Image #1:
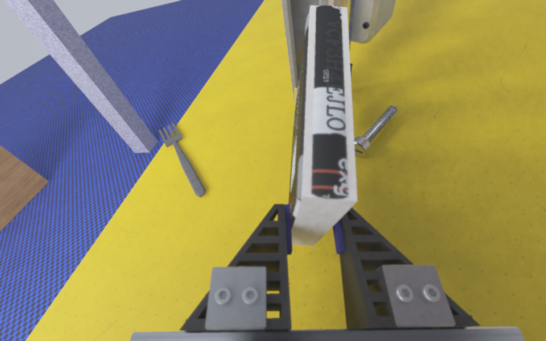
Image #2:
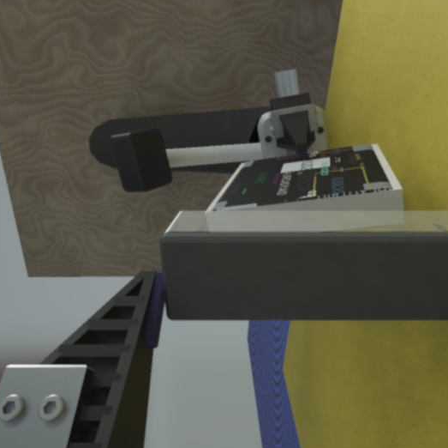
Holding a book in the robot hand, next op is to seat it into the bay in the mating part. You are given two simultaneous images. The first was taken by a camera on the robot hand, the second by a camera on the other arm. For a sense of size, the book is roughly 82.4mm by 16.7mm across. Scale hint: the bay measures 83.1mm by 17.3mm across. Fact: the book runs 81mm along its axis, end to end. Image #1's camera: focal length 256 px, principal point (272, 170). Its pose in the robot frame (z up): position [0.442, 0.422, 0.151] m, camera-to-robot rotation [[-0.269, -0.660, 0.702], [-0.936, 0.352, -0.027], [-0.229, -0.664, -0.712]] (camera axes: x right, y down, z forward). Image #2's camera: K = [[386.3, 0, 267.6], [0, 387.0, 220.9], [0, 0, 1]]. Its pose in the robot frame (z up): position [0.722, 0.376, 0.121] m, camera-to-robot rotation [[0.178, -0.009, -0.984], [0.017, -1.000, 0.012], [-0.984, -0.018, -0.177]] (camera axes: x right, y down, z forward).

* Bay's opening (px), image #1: (307, 48)
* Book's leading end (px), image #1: (313, 80)
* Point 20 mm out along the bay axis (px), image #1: (308, 68)
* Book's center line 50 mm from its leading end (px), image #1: (311, 162)
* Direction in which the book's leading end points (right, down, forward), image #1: [0.09, -0.91, 0.42]
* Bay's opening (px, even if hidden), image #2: (320, 247)
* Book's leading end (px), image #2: (299, 218)
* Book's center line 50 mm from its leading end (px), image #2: (305, 181)
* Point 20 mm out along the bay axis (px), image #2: (313, 226)
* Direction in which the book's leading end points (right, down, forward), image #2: [-0.13, 0.40, -0.91]
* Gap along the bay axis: 36.0 mm
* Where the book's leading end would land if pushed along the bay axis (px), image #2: (308, 253)
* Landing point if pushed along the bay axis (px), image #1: (310, 42)
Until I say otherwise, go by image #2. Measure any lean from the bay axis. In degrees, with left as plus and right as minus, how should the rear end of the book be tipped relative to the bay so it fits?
+9°
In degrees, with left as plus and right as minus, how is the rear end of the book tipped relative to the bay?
-9°
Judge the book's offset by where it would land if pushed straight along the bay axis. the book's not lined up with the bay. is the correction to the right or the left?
to the right
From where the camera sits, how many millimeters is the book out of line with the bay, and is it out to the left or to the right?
4.3 mm, to the left
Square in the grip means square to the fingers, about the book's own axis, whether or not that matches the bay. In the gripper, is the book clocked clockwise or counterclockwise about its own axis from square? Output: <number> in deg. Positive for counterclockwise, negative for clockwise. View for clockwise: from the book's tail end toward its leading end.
0
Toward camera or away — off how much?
0.9 mm away from the camera.
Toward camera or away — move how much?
0.9 mm toward the camera.
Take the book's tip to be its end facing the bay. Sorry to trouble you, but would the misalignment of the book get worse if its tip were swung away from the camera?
Yes
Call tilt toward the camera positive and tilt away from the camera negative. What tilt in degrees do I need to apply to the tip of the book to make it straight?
+2°
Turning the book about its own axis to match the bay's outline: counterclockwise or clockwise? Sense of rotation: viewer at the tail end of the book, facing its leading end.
Counterclockwise
